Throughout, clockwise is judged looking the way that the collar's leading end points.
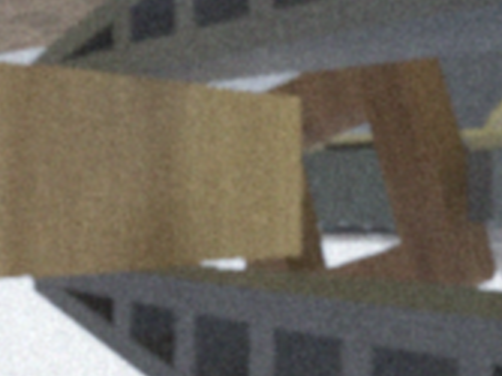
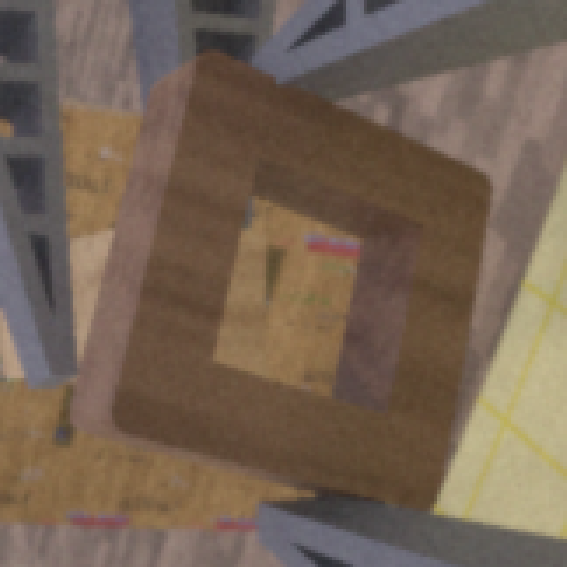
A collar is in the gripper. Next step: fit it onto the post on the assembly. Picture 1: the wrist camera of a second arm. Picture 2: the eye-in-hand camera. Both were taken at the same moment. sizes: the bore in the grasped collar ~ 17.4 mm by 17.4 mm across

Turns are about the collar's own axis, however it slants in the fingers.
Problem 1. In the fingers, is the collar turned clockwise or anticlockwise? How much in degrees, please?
clockwise, 17 degrees
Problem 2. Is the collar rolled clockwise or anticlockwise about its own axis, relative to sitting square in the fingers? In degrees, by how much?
clockwise, 17 degrees
